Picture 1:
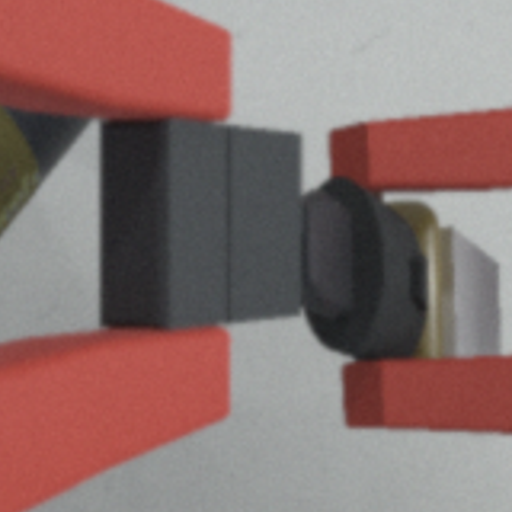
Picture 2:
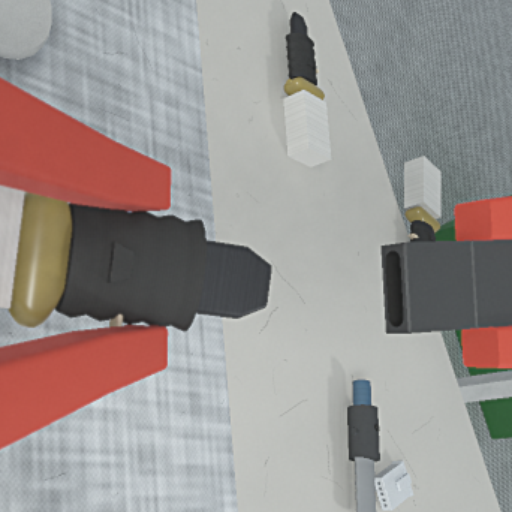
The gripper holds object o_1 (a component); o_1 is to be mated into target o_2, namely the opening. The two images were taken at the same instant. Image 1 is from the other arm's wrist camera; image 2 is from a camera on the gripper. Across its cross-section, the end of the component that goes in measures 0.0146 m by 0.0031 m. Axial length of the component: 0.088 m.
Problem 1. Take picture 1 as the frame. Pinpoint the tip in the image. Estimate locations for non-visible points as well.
[300, 241]
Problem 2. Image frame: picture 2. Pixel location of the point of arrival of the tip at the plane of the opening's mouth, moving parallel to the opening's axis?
[368, 281]
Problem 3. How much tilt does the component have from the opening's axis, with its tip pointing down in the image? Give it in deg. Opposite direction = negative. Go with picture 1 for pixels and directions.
-10
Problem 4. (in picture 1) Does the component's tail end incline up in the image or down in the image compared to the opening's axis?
down
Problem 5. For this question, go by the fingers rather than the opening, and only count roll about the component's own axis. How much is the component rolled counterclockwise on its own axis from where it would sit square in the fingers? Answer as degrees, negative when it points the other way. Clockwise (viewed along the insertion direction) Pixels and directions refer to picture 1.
0
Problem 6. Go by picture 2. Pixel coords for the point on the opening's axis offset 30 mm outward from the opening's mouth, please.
[272, 295]
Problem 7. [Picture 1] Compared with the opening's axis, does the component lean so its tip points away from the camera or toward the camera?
toward
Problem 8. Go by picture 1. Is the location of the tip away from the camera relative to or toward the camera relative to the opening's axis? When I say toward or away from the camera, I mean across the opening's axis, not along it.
away
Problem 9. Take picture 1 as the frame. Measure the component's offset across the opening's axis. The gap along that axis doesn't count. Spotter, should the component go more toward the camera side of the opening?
Yes
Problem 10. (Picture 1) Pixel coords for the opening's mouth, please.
[271, 224]
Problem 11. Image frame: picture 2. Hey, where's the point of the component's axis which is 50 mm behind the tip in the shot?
[28, 252]
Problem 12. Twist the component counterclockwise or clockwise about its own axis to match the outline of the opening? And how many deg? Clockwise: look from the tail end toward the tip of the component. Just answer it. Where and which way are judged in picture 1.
counterclockwise, 5 deg
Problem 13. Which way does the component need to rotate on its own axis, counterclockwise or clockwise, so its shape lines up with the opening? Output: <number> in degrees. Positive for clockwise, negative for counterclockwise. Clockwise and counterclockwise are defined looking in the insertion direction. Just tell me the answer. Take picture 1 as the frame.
-5
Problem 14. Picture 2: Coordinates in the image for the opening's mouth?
[394, 288]
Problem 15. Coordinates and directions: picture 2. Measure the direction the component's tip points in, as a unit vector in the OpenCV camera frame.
[0.95, 0.11, 0.28]
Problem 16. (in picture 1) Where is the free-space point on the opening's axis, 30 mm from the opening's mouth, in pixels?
[373, 224]
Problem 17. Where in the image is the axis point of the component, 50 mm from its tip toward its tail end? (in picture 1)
[402, 299]
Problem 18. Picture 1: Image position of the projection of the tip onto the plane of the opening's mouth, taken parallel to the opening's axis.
[206, 243]
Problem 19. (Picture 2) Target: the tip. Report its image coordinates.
[267, 286]
